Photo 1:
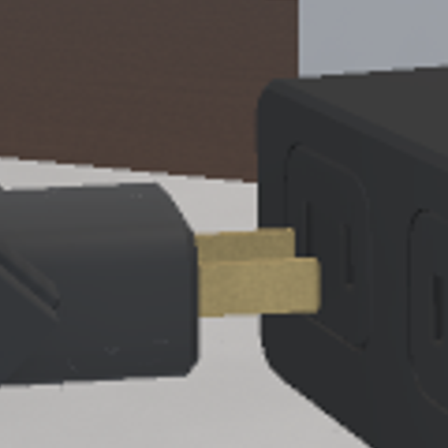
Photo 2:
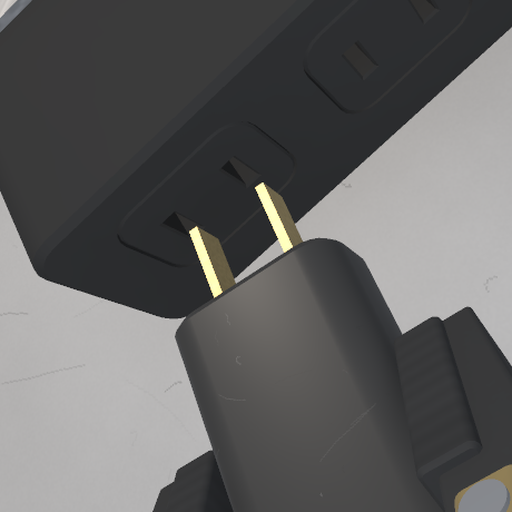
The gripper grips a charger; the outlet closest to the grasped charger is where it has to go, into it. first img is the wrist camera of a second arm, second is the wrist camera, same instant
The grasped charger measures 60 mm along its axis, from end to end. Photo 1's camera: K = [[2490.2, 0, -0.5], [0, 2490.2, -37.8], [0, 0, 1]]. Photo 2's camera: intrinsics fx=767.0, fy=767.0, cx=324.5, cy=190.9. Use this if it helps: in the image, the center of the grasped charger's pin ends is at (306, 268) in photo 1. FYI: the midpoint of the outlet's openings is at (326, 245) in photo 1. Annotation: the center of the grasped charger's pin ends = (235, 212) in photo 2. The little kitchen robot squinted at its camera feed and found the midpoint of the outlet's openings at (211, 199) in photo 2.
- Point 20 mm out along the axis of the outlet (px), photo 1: (172, 260)
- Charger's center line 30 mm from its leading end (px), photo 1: (63, 282)
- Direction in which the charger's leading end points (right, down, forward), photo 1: [0.99, -0.04, 0.09]
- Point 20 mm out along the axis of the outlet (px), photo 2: (272, 292)
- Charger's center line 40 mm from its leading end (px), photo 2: (336, 449)
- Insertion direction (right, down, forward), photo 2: [-0.52, -0.66, 0.54]
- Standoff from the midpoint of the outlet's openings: 3 mm
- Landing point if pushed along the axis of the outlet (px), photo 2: (226, 198)
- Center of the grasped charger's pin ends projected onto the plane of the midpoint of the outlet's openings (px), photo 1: (330, 266)

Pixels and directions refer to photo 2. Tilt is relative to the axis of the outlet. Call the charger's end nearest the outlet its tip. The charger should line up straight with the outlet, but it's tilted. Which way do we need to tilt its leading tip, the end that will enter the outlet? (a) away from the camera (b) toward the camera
a

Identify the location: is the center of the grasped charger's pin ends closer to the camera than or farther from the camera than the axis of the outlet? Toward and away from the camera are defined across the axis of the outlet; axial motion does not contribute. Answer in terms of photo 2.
Farther

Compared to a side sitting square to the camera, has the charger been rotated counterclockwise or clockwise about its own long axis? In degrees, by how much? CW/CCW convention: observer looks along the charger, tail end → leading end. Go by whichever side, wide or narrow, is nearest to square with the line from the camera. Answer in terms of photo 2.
Counterclockwise, 20°

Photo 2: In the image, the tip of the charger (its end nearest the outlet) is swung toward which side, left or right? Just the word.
right

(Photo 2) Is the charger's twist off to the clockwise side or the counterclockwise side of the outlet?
clockwise

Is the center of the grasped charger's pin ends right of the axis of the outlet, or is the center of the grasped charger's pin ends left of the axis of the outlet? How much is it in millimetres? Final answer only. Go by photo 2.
Right, 2 mm
